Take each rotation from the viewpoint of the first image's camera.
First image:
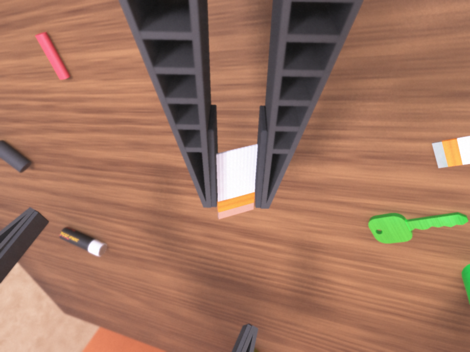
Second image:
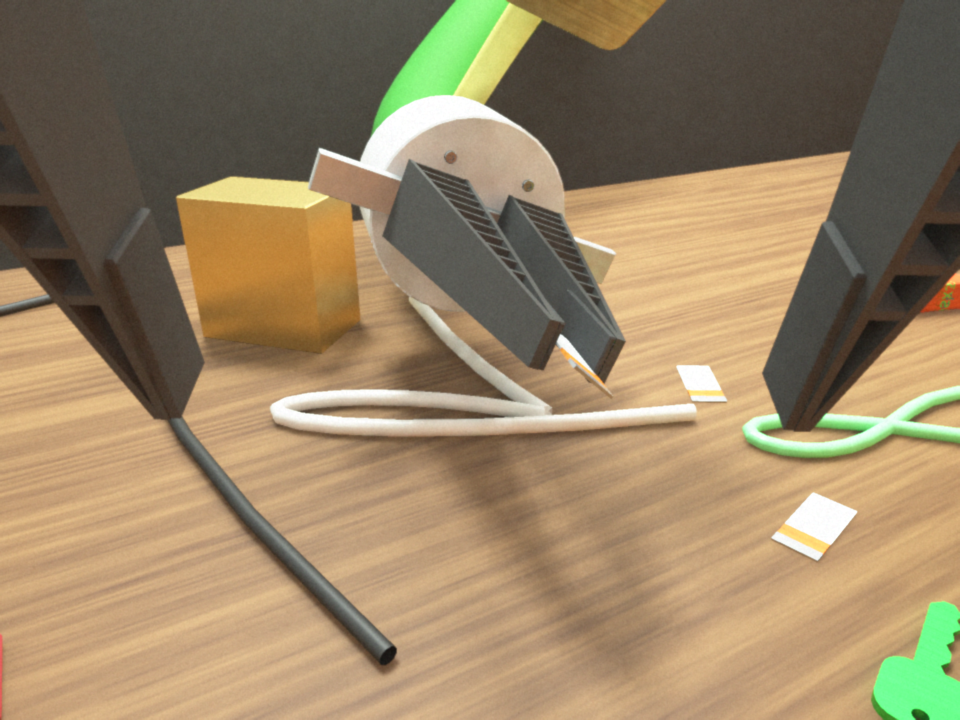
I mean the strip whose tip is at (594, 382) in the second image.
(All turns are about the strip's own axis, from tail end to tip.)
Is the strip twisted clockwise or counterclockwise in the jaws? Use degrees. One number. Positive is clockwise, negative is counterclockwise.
-22

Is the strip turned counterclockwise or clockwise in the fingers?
counterclockwise
